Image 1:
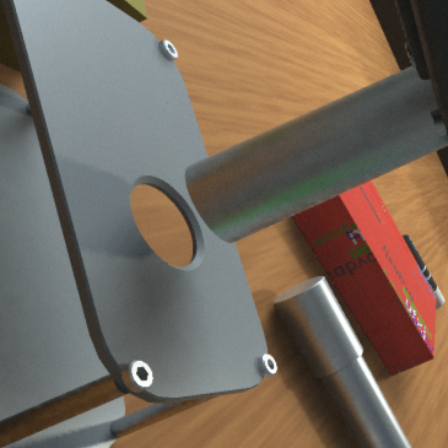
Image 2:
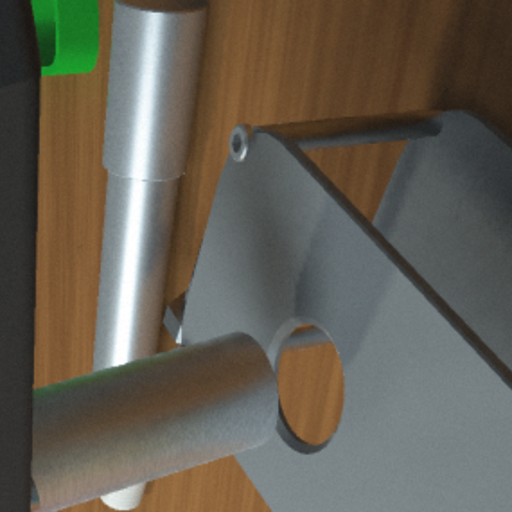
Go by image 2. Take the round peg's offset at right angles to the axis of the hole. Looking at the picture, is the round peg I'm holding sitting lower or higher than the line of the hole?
higher
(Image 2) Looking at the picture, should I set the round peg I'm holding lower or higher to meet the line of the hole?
lower
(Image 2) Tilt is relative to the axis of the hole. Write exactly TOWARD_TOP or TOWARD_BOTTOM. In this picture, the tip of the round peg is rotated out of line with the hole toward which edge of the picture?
TOWARD_TOP
